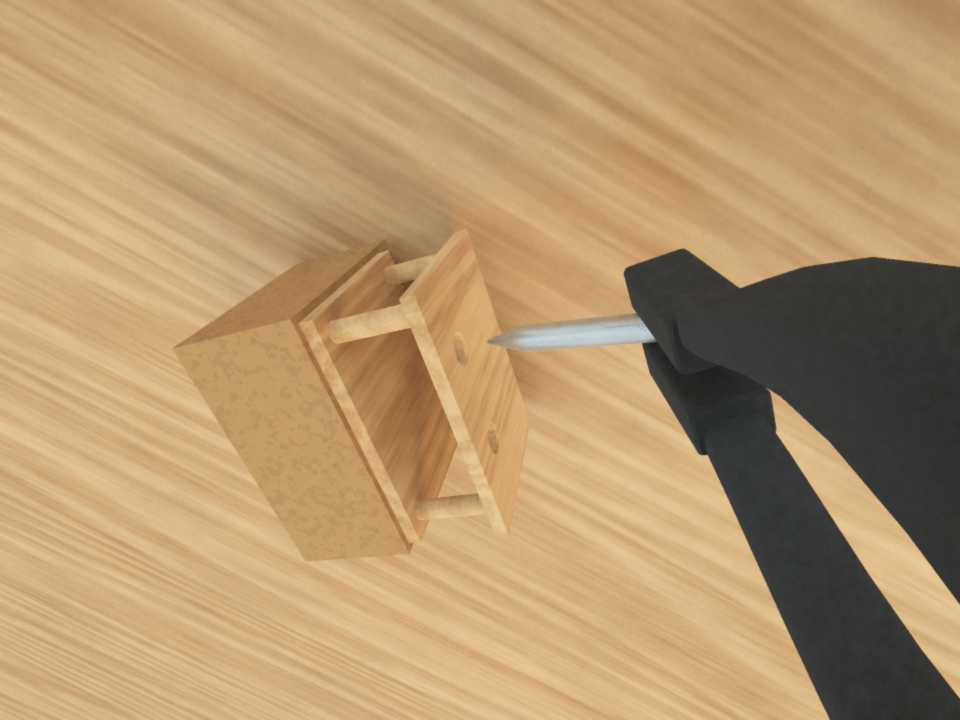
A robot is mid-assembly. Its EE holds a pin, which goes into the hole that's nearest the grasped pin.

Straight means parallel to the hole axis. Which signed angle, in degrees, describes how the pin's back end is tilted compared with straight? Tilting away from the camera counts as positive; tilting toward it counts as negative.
-12.2°
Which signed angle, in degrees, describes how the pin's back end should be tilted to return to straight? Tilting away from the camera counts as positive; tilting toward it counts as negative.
+12.2°
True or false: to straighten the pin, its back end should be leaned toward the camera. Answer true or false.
false
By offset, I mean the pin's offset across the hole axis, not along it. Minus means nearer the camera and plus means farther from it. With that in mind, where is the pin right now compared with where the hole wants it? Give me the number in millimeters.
+1 mm
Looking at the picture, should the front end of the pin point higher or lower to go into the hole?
lower
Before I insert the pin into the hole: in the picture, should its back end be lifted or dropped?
Lifted
